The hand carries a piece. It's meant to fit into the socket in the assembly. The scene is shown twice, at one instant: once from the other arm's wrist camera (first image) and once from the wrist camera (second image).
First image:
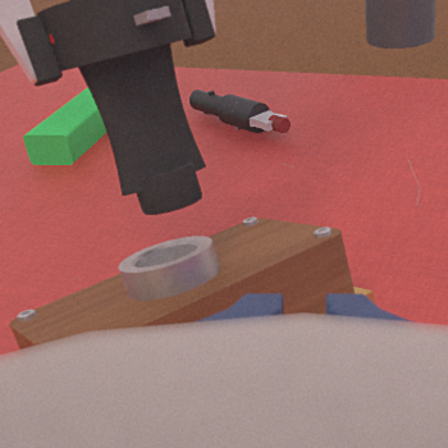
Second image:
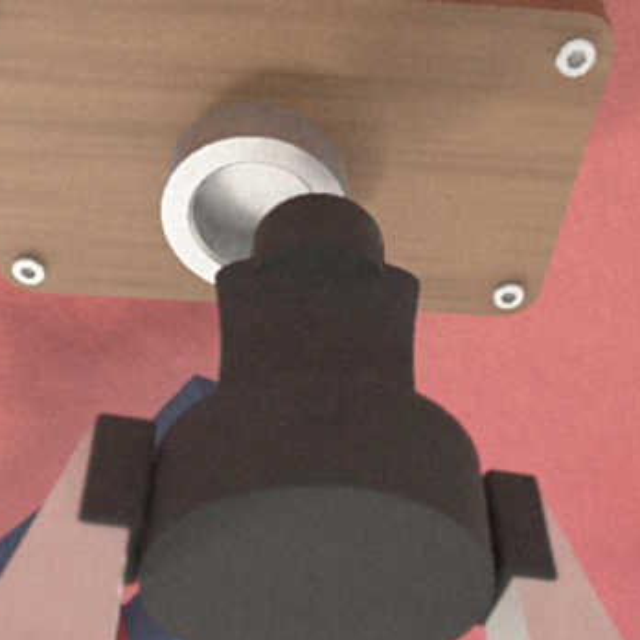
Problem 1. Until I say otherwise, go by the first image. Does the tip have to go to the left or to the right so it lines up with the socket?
left

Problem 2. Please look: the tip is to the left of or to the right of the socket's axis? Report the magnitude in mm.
right, 6.3 mm

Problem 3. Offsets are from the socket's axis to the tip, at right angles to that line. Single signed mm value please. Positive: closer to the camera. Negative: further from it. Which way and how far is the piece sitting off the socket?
-7.8

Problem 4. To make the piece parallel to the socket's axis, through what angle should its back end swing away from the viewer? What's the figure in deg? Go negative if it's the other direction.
0
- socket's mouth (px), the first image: (165, 253)
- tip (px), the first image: (173, 205)
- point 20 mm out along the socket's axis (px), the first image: (142, 185)
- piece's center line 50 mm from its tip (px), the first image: (115, 22)
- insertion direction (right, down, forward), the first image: [0.23, 0.89, 0.39]
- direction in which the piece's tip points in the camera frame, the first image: [0.23, 0.89, 0.39]
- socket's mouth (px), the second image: (255, 221)
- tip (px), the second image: (317, 246)
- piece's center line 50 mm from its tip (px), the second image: (316, 545)
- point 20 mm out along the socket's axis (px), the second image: (249, 314)
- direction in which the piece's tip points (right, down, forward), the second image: [0.00, -0.81, 0.59]
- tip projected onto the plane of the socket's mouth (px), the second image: (317, 196)
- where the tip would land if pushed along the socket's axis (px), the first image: (184, 240)
